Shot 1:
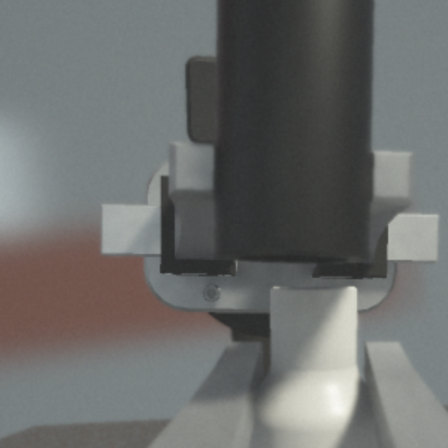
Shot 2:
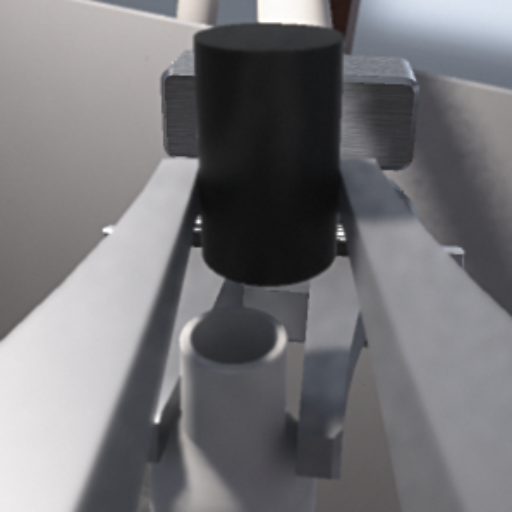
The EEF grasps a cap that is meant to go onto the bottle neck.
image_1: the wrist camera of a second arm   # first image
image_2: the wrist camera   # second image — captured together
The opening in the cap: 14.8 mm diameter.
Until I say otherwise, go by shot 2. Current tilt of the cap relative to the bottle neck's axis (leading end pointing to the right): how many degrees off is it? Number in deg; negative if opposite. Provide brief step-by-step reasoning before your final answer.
Leading end at [269, 250]
30 mm back along its center line: [268, 48]
If it were straight, that would be at [273, 47]
The difference has a component of 4.9 px to the left
At about 7.56 px/mm, that's 4.9 / 7.56 = 0.6 mm
Its rear end leans asin(0.6 / 30) = 1° that way, so its leading end points to the right
Final answer: 1

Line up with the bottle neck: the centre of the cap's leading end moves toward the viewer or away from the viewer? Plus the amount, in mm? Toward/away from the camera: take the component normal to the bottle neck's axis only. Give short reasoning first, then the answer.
Shot 2: leading end at [269, 250], bottle neck at [234, 335]
Shot 1: leading end at [291, 259], bottle neck at [313, 287]
Let g be the gap along the axis, d the offset away from shot 2's camera, and s the offset to the right in shot 2
s ≈ 4.6 mm
In shot 2 it looks 11.8 mm out along the axis: 0.81 g + 0.58 d - 0.02 s = 11.8
In shot 1 it looks 3.6 mm out along the axis: 1.0 g - 0.02 d = 3.6
Solving: g = 3.9 mm, d = 15.1 mm
Final answer: 15.1 mm toward
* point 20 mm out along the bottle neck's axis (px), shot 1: [313, 157]
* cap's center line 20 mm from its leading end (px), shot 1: [294, 100]
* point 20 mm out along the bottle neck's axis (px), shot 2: [234, 187]
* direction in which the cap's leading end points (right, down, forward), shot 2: [0.00, 0.95, 0.32]
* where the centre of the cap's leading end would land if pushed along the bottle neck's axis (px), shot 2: [268, 273]
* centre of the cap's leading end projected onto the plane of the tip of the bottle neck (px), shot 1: [291, 289]
